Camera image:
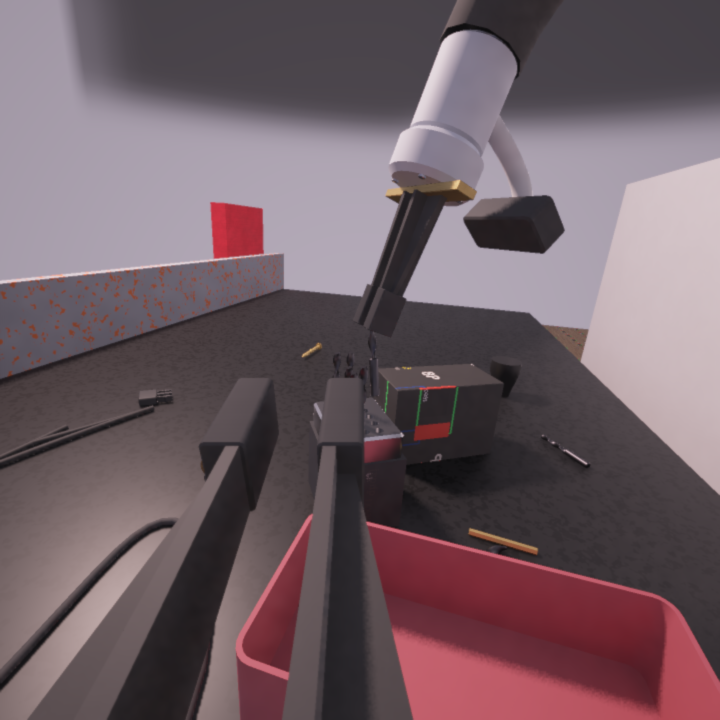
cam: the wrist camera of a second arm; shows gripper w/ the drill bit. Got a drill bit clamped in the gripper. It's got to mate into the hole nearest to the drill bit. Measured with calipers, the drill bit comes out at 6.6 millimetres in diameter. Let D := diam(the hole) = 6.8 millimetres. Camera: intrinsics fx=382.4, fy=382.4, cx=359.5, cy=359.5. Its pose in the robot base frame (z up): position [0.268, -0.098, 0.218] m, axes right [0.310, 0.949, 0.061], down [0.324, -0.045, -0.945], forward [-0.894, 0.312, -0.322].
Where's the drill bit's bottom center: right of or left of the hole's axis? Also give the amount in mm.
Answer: 0.7 mm left
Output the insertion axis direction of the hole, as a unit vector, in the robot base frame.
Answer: [0.00, 0.00, -1.00]
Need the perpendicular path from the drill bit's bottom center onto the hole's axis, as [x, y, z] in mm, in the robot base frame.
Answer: [-1.1, 1.2, 0.0]
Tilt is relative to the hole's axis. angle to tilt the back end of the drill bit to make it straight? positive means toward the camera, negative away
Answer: +17°
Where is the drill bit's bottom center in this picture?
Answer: (375, 396)
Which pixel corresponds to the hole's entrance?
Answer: (373, 423)
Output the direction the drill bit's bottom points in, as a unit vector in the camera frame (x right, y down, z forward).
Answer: [0.05, 1.00, 0.03]
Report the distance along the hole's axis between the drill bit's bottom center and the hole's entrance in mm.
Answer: 23.2 mm
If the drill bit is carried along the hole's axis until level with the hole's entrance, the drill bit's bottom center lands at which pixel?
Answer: (372, 424)
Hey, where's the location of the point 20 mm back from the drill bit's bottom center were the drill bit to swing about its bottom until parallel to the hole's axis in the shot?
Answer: (377, 370)
